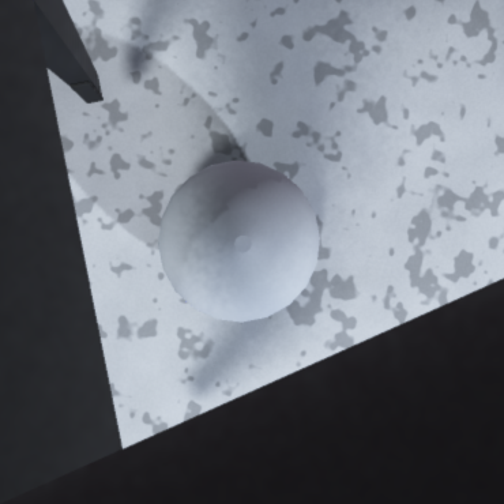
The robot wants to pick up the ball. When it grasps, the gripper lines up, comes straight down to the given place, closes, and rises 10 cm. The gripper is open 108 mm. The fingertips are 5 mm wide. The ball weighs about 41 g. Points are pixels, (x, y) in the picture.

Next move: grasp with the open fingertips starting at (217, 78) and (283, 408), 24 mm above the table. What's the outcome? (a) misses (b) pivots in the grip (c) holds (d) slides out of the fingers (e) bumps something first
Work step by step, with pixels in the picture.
Way in: clear.
The fingers overlap it by 27 mm from their tips.
Width at the pads: 50 mm
Once gripped, the pads press on it head-on.
Weight: about 41 g
Center of mass: (238, 240), 4 mm horizontally from the middle of where it's gripped
The pads can hold that.
Answer: c
